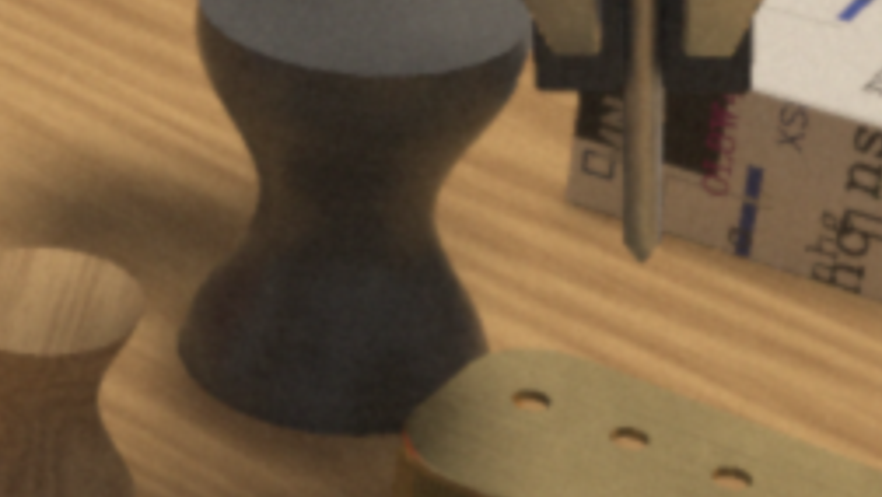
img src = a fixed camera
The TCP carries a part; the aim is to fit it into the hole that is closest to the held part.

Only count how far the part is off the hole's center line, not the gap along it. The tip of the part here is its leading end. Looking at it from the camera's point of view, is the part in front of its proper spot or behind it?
behind

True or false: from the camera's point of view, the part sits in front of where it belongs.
False

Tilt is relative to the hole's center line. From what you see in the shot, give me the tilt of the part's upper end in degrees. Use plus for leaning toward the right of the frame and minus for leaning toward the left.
-7°

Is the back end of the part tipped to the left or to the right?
left

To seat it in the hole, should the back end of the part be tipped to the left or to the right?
right

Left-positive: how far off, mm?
1.7 mm

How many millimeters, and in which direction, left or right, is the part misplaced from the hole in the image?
1.7 mm, left

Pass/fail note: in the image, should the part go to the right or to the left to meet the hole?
To the right
